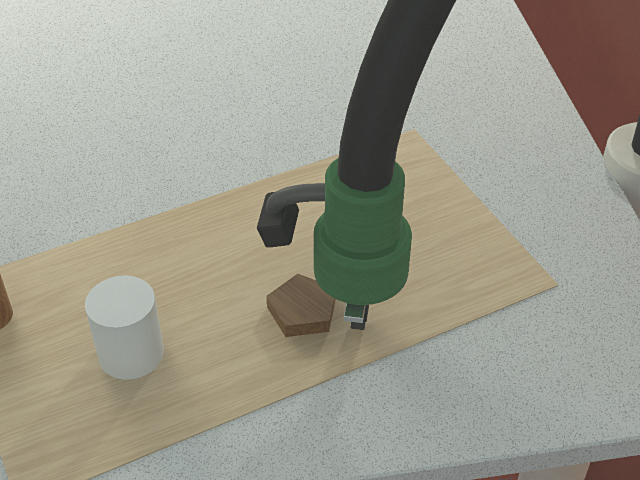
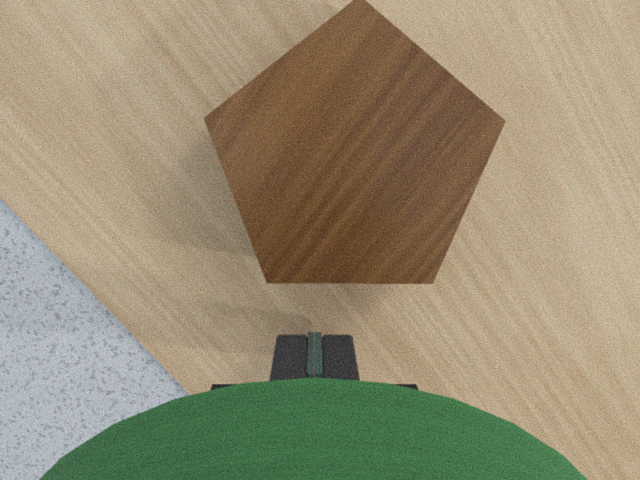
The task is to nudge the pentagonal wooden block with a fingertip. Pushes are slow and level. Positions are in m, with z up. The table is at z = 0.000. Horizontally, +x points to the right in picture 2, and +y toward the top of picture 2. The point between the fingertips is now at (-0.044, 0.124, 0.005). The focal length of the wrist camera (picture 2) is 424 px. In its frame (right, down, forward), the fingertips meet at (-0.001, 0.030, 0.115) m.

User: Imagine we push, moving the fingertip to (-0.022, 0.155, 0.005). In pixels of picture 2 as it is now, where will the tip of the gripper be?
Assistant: (403, 244)

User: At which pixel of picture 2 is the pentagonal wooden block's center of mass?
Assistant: (350, 164)

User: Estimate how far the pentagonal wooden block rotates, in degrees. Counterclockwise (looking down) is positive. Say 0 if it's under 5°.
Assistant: 14

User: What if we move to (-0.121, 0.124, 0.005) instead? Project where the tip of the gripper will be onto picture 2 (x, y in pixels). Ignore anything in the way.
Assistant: (32, 352)
